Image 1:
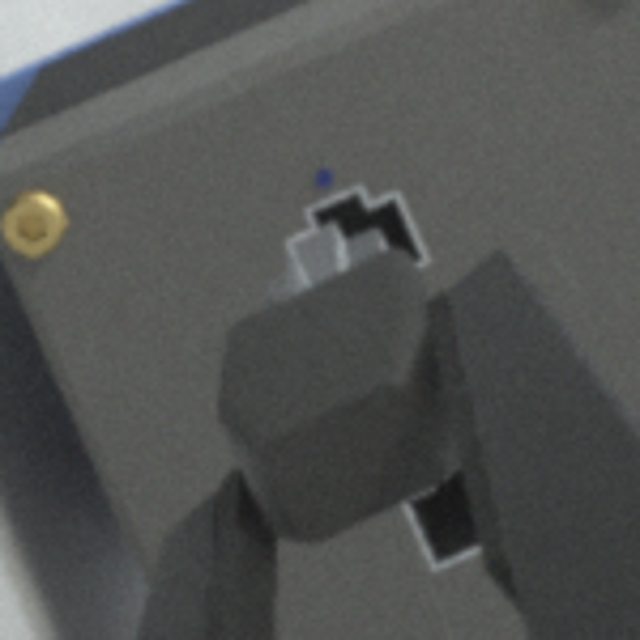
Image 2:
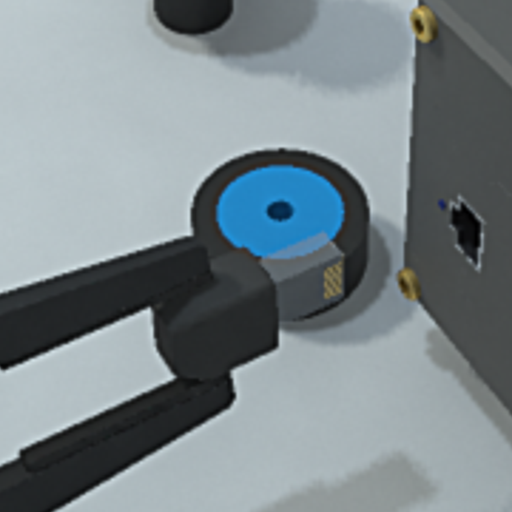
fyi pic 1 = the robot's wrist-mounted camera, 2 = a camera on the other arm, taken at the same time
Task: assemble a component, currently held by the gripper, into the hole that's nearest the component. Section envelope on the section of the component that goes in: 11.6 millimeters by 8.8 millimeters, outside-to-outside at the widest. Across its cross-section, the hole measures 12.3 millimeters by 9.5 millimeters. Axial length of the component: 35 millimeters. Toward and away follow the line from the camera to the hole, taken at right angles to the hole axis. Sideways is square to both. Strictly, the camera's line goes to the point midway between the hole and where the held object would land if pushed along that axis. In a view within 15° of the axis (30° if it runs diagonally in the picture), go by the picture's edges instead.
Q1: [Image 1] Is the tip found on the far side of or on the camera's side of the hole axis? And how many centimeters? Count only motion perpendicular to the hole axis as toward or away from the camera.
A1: 0.60 cm to the camera's side
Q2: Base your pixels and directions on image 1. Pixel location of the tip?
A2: [336, 285]
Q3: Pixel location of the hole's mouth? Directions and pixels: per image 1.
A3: [357, 251]
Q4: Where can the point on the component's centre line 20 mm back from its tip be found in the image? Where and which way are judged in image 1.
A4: [344, 375]
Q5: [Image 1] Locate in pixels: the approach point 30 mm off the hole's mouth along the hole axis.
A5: [372, 365]
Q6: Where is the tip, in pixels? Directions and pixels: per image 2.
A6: [333, 265]
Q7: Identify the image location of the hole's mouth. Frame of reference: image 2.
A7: [469, 233]
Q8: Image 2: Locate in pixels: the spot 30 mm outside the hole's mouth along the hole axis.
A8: [333, 295]
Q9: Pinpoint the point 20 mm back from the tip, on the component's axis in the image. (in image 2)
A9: [238, 307]
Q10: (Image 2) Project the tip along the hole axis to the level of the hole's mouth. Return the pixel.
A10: [449, 213]
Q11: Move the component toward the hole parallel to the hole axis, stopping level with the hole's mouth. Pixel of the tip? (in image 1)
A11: [328, 198]
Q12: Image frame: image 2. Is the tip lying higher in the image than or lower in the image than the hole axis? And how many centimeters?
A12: 0.49 cm higher
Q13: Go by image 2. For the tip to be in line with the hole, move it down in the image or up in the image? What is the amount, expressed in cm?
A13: 0.49 cm down
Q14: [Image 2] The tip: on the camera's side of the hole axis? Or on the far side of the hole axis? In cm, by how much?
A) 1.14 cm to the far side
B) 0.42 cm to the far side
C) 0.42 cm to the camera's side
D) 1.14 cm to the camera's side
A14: B
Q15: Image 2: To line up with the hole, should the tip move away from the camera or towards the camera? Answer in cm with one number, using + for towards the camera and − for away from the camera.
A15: 0.42
